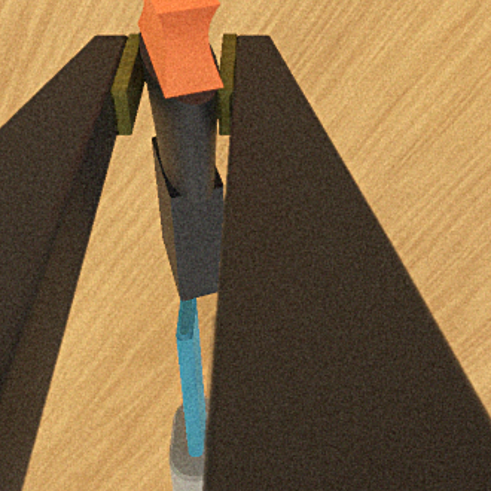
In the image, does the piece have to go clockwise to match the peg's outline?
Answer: Yes.
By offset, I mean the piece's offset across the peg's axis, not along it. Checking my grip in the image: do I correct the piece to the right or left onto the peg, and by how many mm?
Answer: Left, 2 mm
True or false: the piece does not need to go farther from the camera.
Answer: True
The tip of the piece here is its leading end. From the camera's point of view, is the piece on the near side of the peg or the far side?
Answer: The far side.
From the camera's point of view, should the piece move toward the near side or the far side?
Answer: Toward the near side.
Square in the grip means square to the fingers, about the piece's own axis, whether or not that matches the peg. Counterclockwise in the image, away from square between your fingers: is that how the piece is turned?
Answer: Yes
